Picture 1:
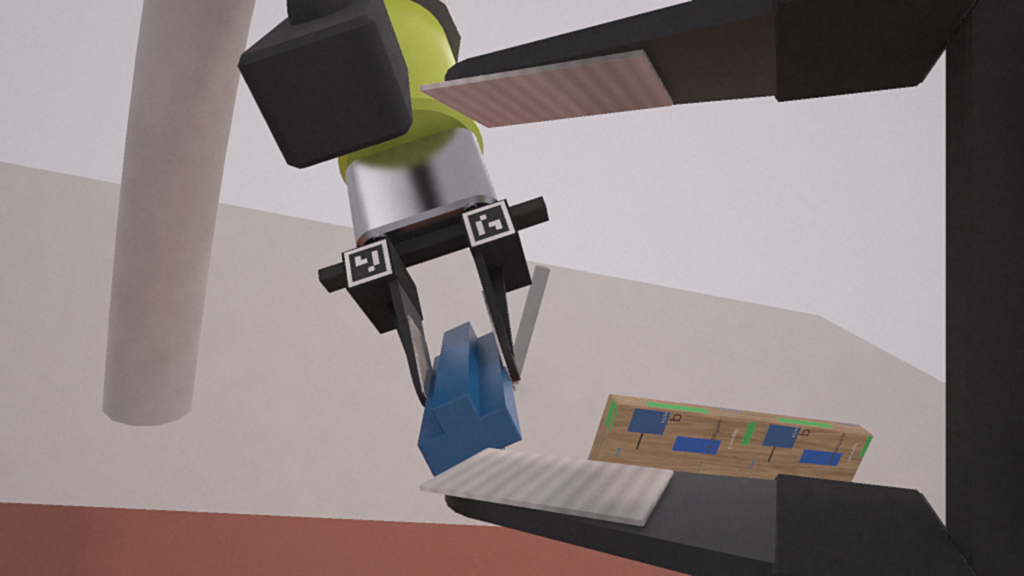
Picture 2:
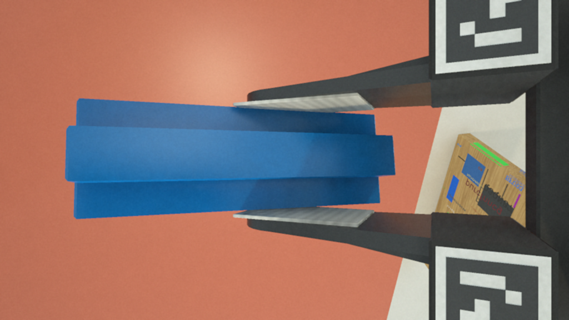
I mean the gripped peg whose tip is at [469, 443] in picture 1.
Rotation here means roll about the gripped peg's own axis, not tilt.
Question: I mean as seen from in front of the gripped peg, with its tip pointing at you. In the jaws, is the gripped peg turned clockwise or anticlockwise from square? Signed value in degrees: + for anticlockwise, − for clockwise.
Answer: 6
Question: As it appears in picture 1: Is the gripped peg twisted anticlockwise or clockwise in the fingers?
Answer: Anticlockwise
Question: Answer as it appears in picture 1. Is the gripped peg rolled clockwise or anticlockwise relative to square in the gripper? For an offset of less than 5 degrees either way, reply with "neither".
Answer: Anticlockwise
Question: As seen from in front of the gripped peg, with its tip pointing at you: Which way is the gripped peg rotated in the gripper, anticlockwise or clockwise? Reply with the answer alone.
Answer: Anticlockwise
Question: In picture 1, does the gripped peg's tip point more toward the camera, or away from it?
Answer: Toward
